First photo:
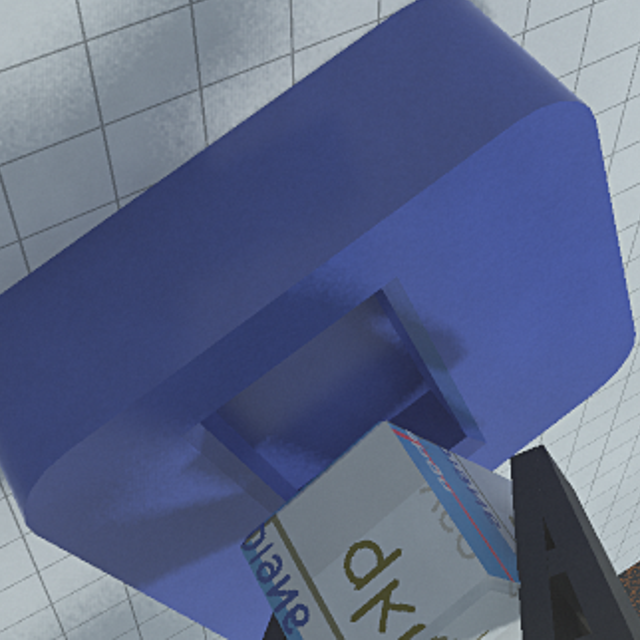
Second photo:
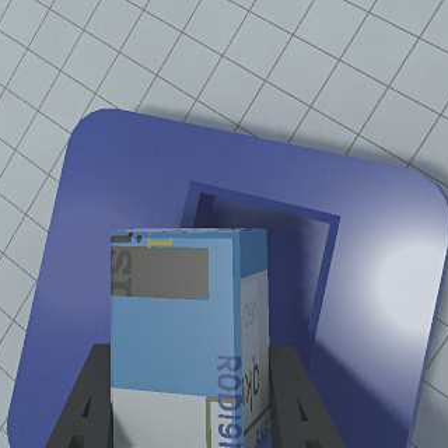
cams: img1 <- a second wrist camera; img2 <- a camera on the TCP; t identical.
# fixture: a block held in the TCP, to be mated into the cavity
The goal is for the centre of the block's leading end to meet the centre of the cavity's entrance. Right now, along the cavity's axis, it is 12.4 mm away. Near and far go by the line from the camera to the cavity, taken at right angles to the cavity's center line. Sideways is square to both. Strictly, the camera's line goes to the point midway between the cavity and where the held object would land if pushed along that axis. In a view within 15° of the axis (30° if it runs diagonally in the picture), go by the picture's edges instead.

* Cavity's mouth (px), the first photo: (358, 440)
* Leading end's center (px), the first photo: (402, 510)
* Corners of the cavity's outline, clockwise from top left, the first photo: (202, 431), (387, 294), (474, 446), (336, 552)
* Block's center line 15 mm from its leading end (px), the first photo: (468, 613)
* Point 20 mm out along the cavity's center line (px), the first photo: (443, 562)
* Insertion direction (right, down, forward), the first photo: [-0.51, -0.61, 0.60]
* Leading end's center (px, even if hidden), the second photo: (210, 364)
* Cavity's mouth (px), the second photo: (231, 342)
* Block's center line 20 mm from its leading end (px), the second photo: (175, 388)
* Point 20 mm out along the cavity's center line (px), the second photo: (197, 359)
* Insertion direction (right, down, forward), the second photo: [0.42, 0.11, 0.90]
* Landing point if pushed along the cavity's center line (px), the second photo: (230, 353)
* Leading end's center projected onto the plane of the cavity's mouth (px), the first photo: (351, 436)
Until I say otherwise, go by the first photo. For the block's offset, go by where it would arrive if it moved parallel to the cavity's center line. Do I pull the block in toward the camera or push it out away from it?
Push it out away from the camera, 2.2 mm.
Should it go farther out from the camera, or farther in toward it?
Farther out from the camera, 2.2 mm.
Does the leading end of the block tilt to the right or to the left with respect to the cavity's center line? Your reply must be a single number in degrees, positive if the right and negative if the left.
2
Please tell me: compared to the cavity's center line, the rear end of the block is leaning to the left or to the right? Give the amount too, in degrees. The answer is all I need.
Left, 2°
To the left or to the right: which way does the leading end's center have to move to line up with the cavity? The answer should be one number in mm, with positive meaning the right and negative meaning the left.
0.5
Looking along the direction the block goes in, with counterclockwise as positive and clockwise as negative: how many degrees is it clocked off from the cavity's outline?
14°
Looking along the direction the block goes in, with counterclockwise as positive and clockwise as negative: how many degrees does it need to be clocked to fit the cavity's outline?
-14°
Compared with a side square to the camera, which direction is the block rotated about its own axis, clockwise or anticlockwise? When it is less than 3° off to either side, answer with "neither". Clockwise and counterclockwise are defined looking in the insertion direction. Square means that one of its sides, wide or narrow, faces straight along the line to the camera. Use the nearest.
Anticlockwise
